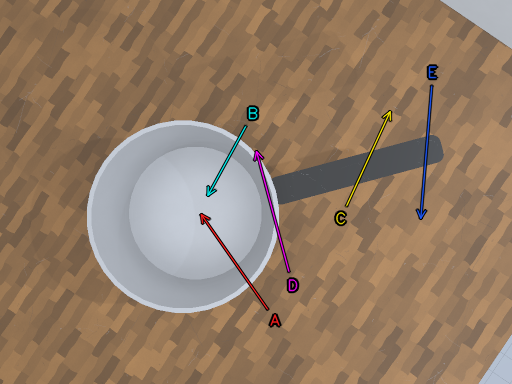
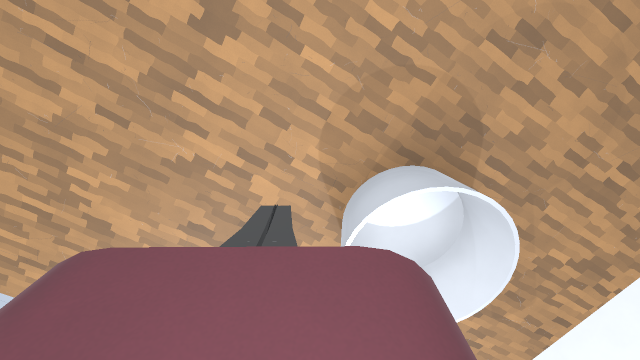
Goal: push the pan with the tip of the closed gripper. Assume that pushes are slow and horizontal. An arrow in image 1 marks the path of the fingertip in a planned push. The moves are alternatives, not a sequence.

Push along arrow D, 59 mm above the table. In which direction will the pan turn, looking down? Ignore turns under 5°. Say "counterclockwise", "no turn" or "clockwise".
counterclockwise

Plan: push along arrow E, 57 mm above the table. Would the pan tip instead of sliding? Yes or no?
No
